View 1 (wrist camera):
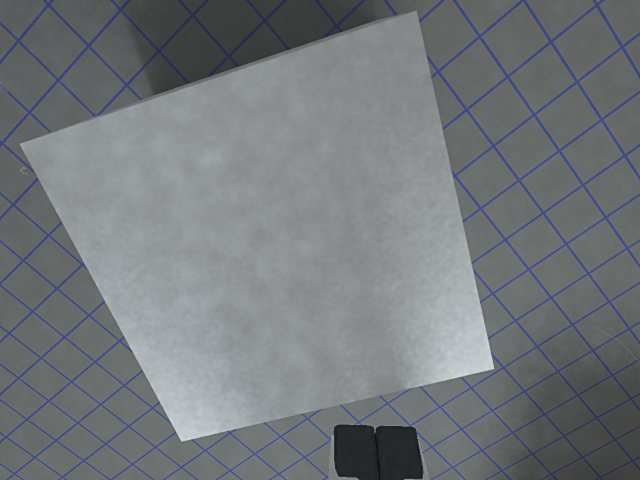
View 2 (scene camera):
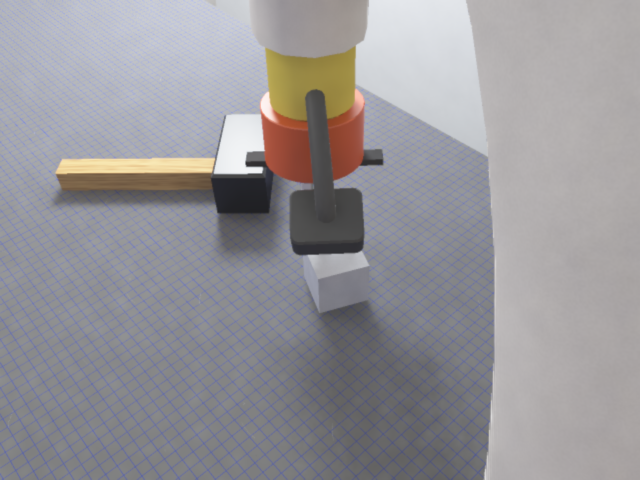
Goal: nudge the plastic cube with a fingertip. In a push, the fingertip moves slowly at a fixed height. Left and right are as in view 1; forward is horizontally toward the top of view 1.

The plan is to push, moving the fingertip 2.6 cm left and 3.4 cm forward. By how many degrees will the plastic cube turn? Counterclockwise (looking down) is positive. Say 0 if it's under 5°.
-28

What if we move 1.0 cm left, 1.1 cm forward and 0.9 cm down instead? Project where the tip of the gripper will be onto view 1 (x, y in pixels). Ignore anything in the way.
[322, 362]

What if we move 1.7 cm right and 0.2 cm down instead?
[462, 431]
